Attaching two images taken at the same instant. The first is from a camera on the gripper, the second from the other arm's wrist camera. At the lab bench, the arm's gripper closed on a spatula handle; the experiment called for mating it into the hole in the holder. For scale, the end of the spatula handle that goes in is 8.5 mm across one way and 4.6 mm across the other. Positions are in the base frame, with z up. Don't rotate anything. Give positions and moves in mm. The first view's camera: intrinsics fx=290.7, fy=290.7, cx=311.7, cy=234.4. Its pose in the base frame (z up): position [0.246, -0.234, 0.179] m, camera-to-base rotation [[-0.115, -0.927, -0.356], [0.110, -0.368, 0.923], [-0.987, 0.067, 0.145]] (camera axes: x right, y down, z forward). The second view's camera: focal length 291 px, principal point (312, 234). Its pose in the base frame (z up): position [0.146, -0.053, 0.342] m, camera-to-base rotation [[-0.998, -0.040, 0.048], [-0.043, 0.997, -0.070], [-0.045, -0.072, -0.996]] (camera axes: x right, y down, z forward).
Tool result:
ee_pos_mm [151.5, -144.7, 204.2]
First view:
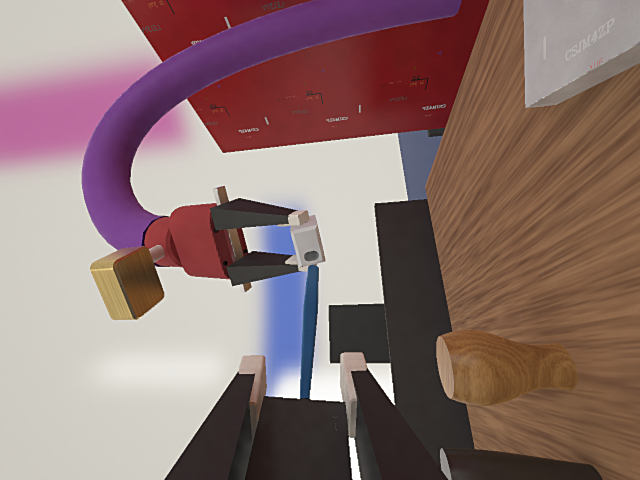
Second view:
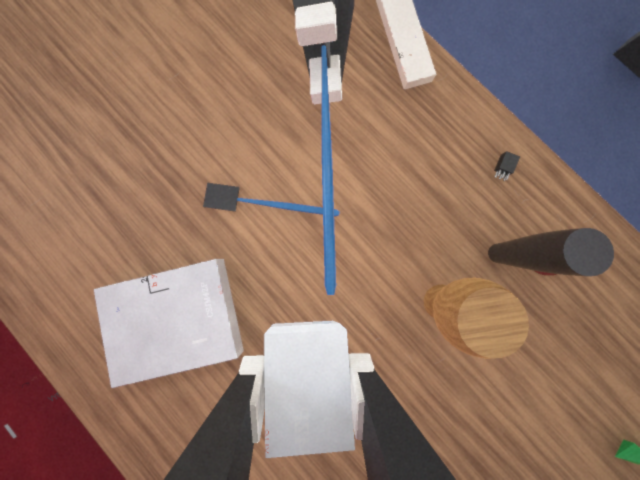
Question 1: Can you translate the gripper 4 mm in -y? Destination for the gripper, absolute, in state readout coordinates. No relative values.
[151.5, -148.7, 204.2]
